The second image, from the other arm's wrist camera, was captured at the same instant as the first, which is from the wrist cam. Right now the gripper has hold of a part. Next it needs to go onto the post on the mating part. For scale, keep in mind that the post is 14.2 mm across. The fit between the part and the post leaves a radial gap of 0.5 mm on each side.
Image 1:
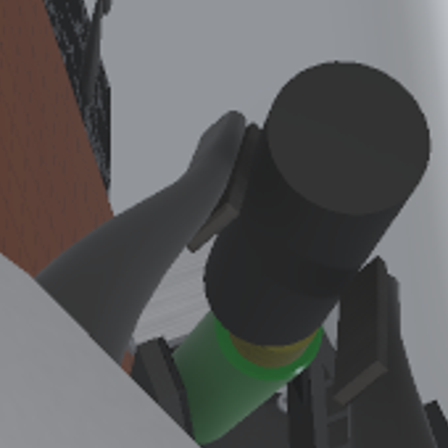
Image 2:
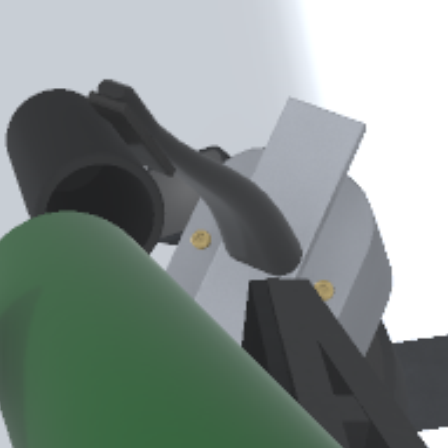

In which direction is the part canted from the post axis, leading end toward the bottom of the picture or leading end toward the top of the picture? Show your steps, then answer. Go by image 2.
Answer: Leading end at (99, 217)
30 mm back along its center line: (71, 164)
If it were straight, that would be at (63, 179)
The difference has a component of 14.8 px toward the top of the picture
At about 6.12 px/mm, that's 14.8 / 6.12 = 2.4 mm
Its tail end leans asin(2.4 / 30) = 5° that way, so its leading end points toward the bottom of the picture
Answer: down

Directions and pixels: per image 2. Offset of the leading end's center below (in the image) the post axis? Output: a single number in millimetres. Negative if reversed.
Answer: 1.4

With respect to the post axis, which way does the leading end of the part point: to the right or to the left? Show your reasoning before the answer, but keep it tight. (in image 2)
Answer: Leading end at (99, 217)
30 mm back along its center line: (71, 164)
If it were straight, that would be at (63, 179)
The difference has a component of 7.8 px to the right
At about 6.15 px/mm, that's 7.8 / 6.15 = 1.3 mm
Its tail end leans asin(1.3 / 30) = 2° that way, so its leading end points to the left
Answer: left

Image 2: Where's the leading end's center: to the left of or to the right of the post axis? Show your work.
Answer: Leading end at (99, 217), post at (43, 268)
Gap along the axis ≈ 31.3 mm
Pushed straight on, it lands at (154, 274)
Its miss has a component of 111.5 px to the right
Scale that way ≈ 8.93 px/mm
Offset = 111.5 / 8.93 = 12.5 mm
Answer: right
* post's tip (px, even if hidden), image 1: (290, 304)
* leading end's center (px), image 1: (269, 282)
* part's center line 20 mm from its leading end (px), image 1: (298, 229)
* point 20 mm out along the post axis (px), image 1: (326, 269)
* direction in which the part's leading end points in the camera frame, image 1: [-0.24, 0.44, 0.86]
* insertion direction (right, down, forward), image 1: [-0.31, 0.38, 0.87]
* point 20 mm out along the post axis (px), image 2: (19, 229)
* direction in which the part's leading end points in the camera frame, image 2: [0.14, 0.22, -0.97]
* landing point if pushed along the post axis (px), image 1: (219, 336)
